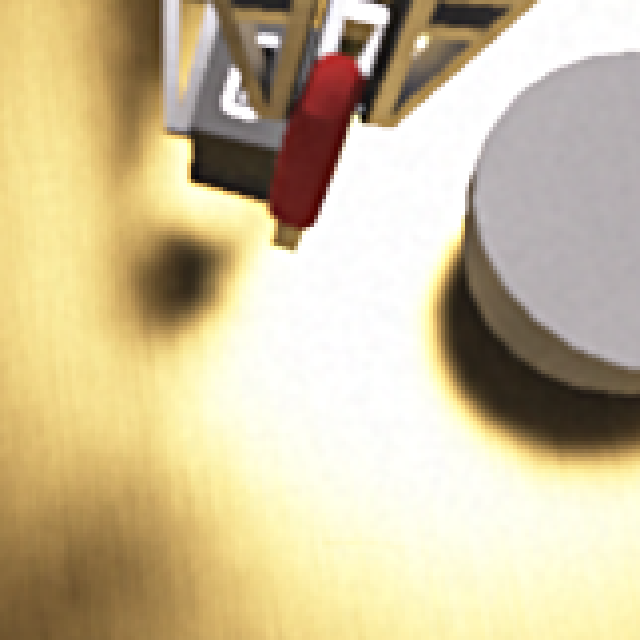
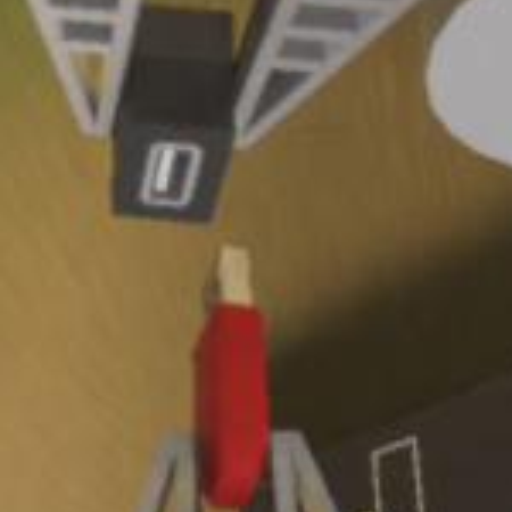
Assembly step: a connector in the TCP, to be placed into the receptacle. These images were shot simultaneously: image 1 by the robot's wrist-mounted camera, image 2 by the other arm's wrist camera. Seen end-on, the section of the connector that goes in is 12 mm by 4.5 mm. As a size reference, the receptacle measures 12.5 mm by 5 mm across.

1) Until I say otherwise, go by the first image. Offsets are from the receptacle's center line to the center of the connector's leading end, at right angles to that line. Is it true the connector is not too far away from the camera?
Yes
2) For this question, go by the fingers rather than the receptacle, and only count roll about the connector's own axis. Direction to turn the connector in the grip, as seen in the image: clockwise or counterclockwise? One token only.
counterclockwise
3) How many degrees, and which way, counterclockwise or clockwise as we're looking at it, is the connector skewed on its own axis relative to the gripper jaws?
15 degrees clockwise
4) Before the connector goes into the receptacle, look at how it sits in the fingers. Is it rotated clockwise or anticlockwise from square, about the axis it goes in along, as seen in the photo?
It's rotated clockwise from square.
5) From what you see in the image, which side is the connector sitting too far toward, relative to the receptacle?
The right
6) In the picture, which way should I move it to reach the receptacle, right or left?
left
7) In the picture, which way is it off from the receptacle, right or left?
right
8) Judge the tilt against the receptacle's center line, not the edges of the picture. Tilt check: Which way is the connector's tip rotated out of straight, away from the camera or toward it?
The tip is rotated 5° toward the camera.
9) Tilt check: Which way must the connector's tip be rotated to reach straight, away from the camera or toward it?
The tip must be rotated 5° away from the camera.
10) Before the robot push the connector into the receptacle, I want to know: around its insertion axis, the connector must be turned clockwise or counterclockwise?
Counterclockwise
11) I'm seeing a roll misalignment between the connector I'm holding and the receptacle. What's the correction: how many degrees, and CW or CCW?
5° CCW
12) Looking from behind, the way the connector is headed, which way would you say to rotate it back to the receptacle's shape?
Counterclockwise.
